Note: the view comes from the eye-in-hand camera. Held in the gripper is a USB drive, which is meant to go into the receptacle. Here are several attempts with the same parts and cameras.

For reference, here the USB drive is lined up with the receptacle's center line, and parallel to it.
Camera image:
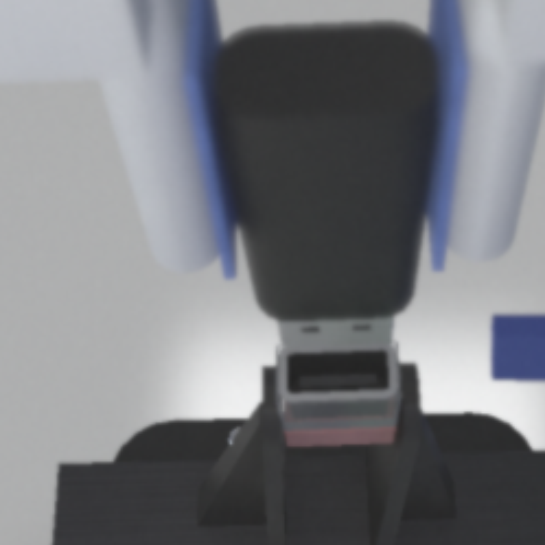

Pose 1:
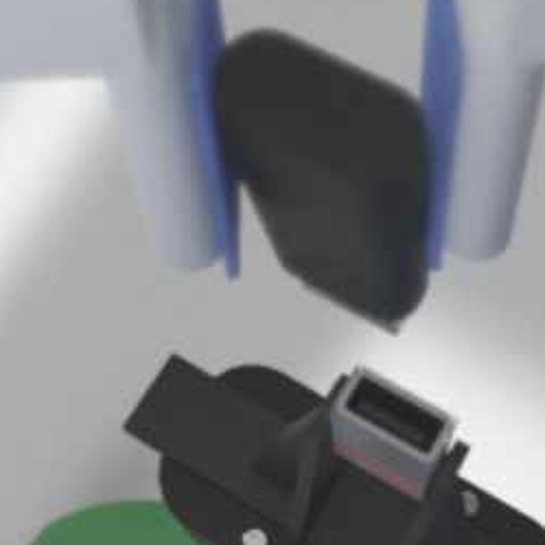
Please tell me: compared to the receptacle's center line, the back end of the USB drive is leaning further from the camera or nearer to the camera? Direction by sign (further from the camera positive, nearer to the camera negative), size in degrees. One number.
-7
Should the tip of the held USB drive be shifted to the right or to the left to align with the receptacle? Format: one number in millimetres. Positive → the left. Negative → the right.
-5

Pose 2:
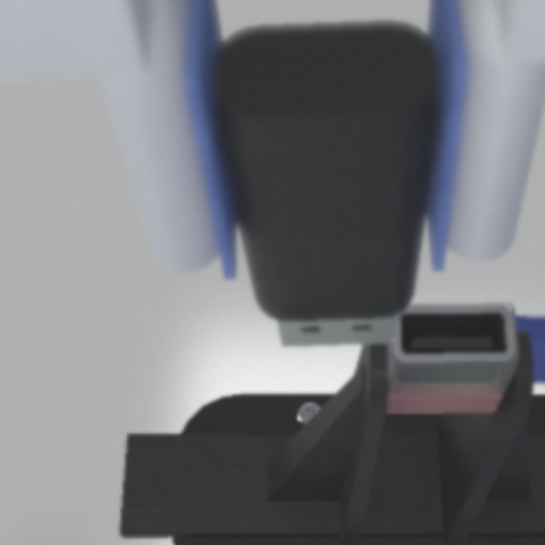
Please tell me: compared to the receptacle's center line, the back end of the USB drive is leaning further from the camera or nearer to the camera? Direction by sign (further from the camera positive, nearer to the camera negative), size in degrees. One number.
0
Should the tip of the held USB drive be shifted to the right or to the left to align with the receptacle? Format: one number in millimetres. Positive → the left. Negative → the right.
-13

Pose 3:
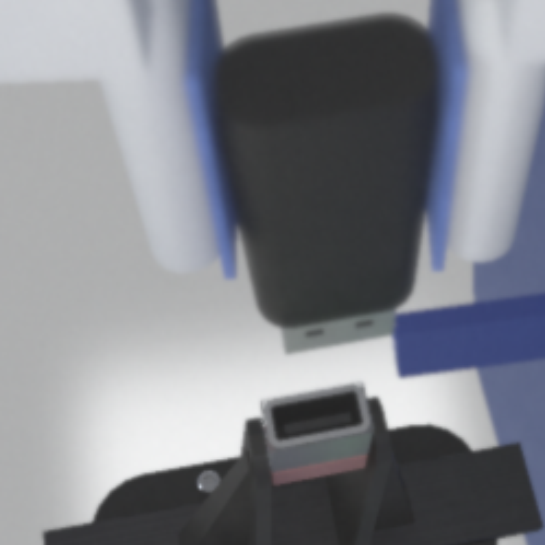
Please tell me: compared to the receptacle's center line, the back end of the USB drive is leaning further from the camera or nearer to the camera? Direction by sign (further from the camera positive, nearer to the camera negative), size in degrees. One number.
-1
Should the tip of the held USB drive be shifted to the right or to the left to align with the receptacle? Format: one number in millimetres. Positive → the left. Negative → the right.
2

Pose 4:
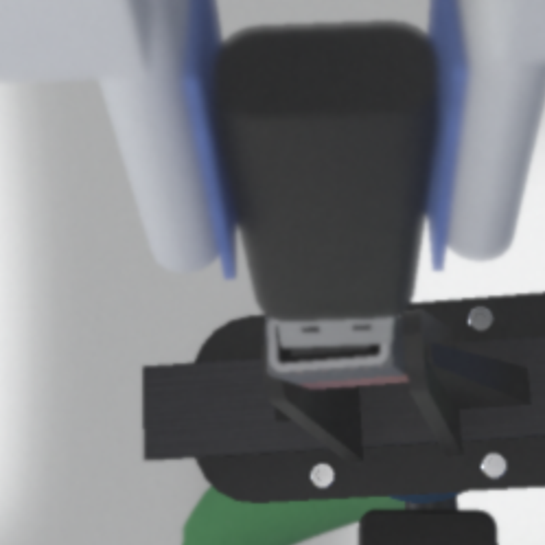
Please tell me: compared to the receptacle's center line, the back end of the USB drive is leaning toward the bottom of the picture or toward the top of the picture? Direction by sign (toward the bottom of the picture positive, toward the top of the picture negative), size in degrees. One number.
-12
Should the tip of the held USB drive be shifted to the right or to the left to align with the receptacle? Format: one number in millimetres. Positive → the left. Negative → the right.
3

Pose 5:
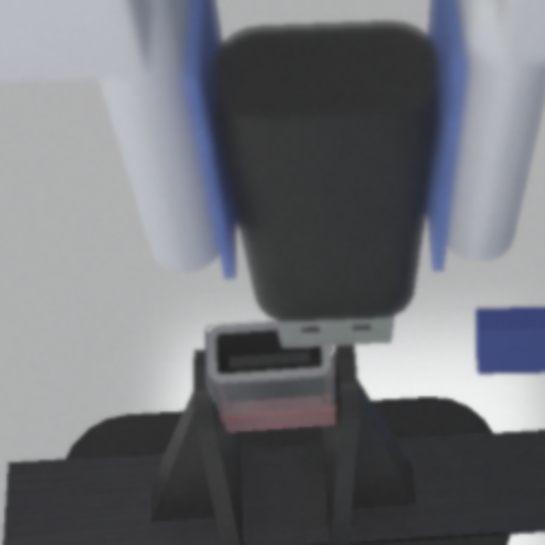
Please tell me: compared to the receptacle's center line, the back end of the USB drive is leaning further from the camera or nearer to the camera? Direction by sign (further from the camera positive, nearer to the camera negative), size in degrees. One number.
0
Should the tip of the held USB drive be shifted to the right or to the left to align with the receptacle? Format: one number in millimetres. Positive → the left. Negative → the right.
8
